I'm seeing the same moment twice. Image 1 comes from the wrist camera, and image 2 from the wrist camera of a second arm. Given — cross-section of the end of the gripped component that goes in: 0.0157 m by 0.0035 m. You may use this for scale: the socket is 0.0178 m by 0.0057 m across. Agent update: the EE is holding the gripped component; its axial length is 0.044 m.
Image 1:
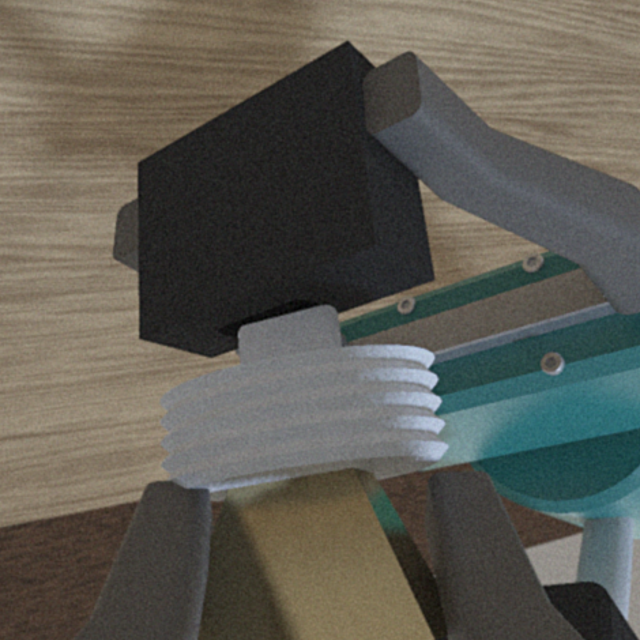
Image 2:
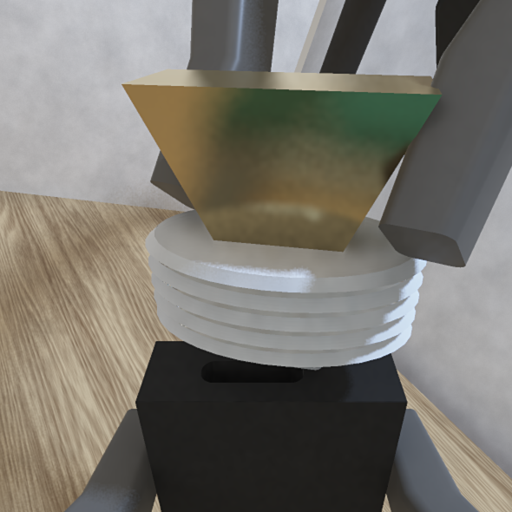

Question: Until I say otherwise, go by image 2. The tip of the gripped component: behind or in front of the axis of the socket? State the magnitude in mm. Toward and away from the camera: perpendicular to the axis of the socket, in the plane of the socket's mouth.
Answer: Behind, 1 mm
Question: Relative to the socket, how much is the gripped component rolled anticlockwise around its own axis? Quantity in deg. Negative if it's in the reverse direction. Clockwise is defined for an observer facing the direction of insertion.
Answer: -12
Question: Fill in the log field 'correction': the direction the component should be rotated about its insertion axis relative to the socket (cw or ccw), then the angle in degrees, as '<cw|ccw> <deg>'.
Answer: ccw 12
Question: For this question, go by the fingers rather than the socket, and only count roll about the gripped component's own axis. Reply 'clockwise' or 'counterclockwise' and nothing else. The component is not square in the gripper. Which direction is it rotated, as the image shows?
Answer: counterclockwise
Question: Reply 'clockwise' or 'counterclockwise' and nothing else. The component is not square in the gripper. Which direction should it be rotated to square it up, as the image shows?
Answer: clockwise
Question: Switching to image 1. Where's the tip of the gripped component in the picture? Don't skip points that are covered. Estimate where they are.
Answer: [286, 319]
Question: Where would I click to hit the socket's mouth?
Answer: [266, 319]
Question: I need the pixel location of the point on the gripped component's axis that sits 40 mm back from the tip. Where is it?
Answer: [312, 613]
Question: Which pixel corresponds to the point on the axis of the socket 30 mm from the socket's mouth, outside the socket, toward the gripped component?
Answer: [282, 522]
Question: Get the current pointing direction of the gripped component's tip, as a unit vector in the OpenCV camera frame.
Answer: [-0.10, -0.93, 0.36]
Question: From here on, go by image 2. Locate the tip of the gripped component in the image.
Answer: [279, 358]
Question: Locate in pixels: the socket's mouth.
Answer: [252, 371]
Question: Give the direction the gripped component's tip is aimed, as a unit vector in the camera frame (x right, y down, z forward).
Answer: [0.00, 0.82, 0.57]
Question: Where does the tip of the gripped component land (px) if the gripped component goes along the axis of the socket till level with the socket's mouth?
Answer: [279, 366]
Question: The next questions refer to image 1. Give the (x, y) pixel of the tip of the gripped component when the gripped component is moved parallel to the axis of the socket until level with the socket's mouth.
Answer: [285, 307]
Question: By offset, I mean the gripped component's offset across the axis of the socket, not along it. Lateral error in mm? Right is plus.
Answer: 3 mm
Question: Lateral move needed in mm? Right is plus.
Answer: -3 mm
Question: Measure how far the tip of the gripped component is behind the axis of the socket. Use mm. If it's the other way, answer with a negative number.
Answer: -4
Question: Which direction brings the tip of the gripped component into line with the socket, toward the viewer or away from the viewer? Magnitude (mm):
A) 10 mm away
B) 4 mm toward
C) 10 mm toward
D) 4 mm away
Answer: D
